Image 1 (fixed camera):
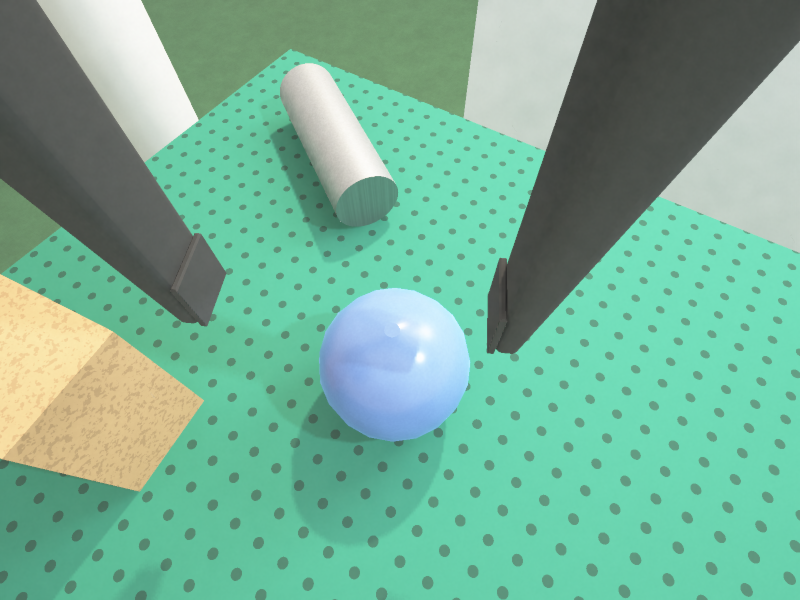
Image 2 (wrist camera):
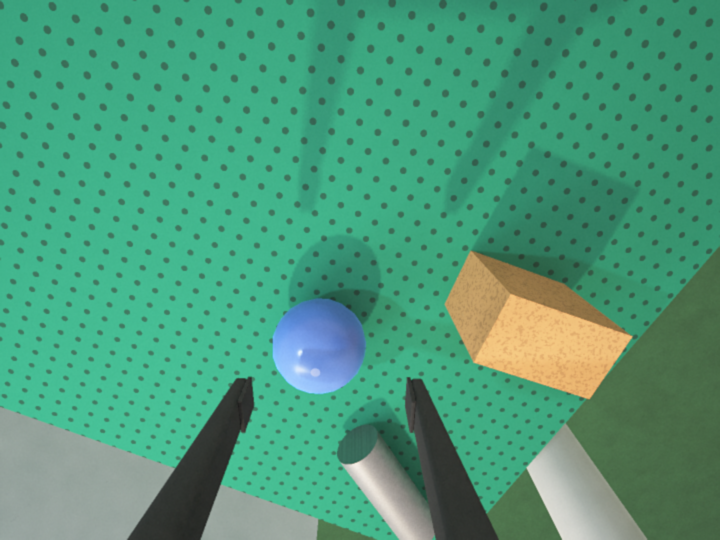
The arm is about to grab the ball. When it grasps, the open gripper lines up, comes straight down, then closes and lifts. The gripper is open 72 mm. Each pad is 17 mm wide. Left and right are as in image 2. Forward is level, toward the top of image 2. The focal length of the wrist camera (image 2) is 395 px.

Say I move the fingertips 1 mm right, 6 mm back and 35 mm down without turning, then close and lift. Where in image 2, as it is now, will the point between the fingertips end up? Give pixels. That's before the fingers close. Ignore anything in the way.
(334, 359)

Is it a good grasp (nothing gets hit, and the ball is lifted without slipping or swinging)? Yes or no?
No

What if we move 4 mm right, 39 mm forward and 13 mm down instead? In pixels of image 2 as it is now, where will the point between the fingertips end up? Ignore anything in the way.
(338, 303)

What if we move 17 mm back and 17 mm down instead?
(332, 396)

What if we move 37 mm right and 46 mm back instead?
(404, 464)

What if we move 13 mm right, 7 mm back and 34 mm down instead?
(355, 362)
